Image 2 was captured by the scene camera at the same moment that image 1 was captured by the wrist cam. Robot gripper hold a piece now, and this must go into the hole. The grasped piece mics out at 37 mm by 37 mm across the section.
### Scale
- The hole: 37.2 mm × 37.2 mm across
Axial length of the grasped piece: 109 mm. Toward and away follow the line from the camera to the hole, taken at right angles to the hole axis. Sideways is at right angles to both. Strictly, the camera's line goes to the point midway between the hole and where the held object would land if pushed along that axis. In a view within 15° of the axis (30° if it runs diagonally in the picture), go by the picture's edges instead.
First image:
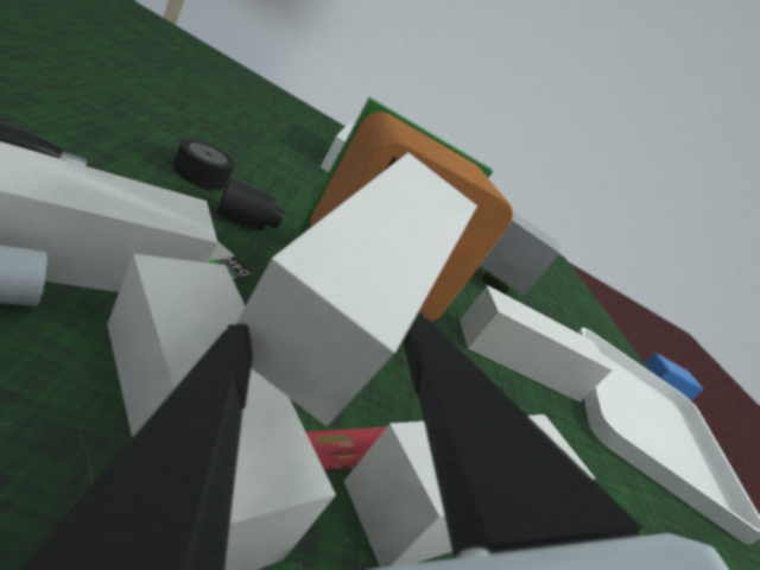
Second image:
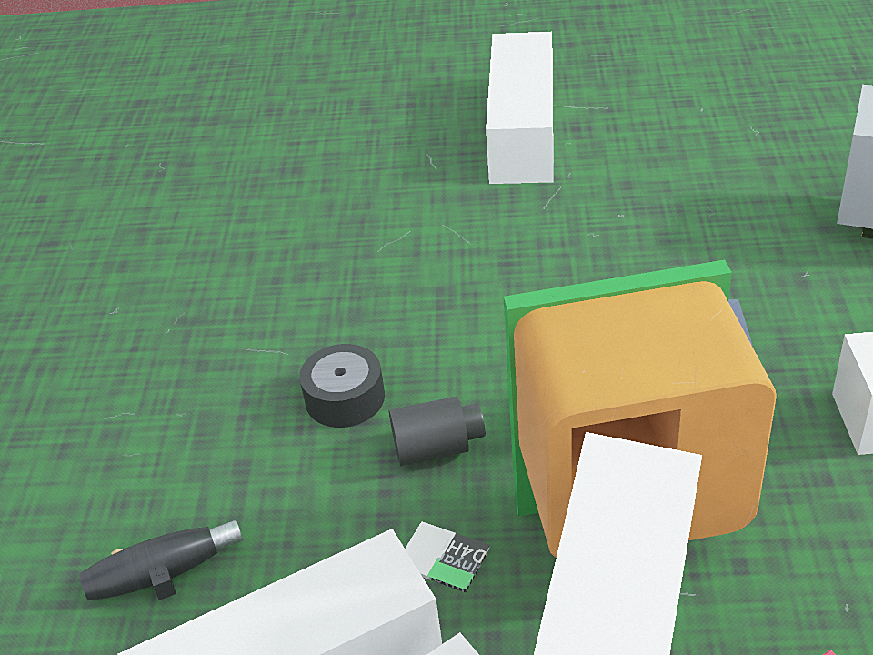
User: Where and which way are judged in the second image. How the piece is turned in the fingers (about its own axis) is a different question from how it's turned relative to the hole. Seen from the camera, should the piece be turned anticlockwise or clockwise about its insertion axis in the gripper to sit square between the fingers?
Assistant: Anticlockwise

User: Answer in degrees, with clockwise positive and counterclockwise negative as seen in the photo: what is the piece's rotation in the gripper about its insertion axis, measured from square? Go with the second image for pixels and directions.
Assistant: +32°

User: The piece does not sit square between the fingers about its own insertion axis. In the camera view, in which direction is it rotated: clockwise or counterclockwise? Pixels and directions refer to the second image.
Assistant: Clockwise

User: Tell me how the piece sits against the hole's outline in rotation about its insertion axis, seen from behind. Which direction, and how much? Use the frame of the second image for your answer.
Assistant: Clockwise, 2 degrees

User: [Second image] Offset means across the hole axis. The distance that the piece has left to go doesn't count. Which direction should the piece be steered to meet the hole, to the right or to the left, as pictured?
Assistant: It should be steered to the left.

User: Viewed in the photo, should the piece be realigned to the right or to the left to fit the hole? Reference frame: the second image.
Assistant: Left

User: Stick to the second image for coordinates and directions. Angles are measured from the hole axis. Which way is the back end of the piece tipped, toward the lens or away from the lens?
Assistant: Away from the lens

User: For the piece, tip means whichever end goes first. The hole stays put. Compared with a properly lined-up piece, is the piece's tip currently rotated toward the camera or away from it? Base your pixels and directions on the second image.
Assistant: The tip is rotated 4° toward the camera.

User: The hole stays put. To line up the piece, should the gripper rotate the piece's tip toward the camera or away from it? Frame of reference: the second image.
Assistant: Rotate the tip 4° away from the camera.

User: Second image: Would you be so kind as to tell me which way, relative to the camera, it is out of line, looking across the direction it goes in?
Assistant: Toward the camera

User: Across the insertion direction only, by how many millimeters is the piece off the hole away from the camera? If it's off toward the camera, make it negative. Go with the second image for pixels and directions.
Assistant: -5 mm

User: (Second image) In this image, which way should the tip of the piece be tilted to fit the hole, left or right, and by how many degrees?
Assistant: Left, 27 degrees

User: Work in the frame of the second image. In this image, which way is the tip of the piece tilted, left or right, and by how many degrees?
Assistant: Right, 27 degrees

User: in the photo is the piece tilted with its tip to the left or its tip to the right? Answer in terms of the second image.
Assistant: right
